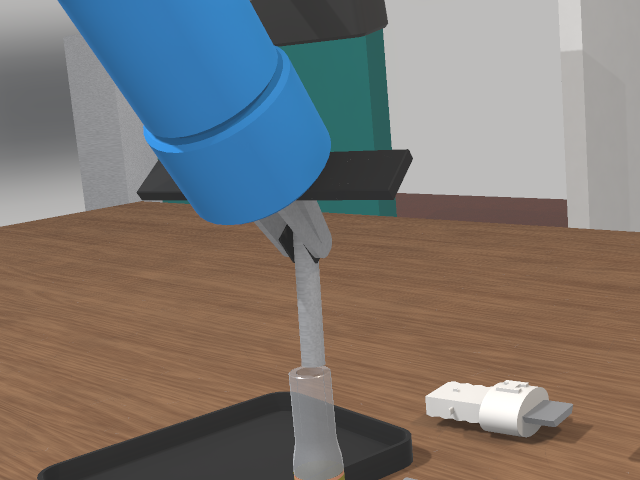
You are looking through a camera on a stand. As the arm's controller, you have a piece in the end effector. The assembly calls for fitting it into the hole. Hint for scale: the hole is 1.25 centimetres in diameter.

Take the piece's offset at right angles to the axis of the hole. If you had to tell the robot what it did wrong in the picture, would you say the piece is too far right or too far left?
I'd say it's too far right.
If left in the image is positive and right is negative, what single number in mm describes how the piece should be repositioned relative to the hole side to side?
+2 mm
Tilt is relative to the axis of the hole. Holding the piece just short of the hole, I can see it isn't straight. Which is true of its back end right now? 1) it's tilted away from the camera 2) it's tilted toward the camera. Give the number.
1
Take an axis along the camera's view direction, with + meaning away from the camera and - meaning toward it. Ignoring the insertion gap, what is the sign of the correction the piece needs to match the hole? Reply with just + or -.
+
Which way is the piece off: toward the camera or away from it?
Toward the camera, 6 mm.
